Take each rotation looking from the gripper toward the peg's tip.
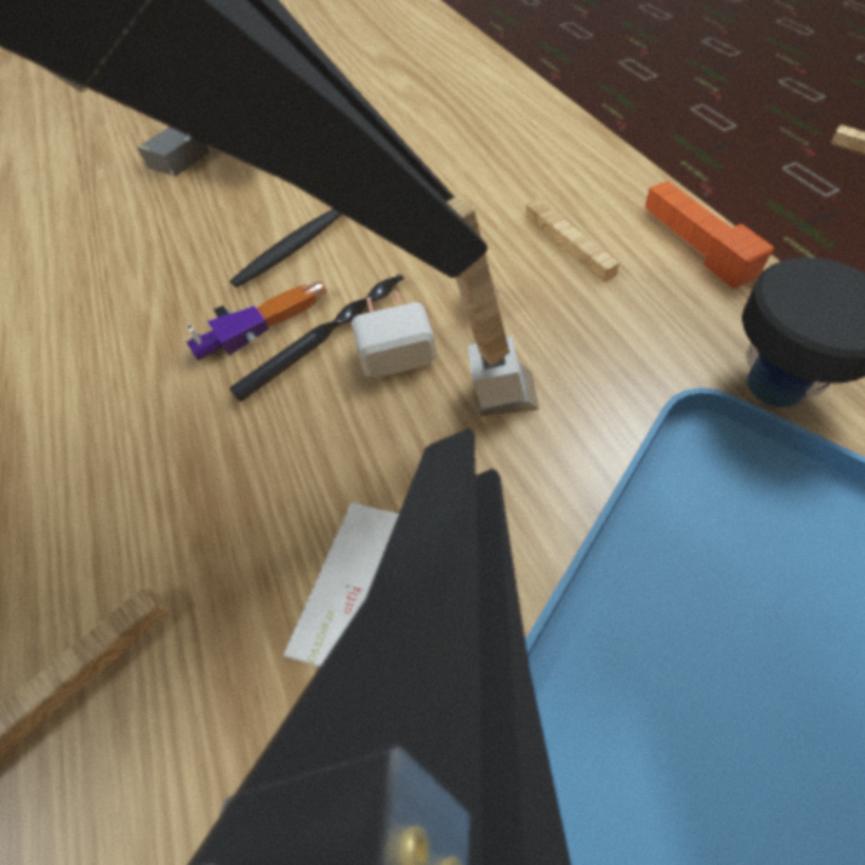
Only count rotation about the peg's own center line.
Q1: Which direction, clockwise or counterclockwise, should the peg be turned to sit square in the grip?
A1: Clockwise

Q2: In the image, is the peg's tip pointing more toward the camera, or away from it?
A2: Away
